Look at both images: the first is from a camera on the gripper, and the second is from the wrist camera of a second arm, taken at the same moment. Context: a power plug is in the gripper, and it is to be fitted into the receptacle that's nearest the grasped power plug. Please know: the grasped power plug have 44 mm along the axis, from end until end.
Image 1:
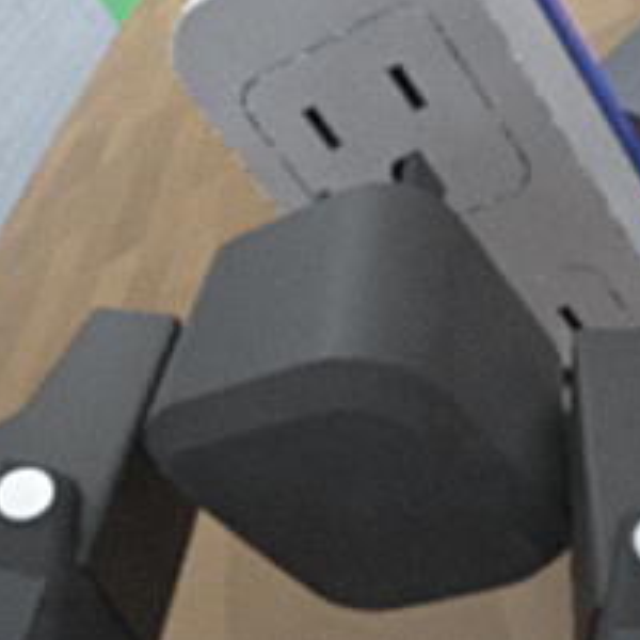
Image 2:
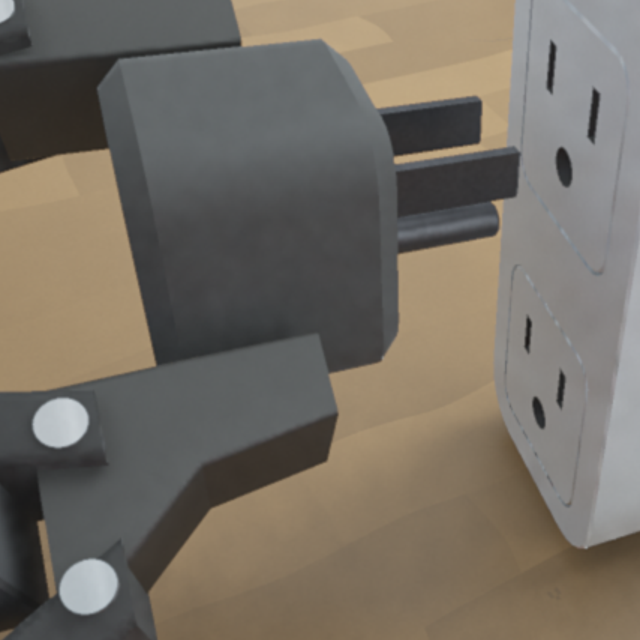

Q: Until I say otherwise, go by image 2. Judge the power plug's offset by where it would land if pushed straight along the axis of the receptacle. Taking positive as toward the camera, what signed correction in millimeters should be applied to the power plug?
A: +4 mm

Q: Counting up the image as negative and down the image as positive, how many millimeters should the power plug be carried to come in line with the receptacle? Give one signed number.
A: -5 mm
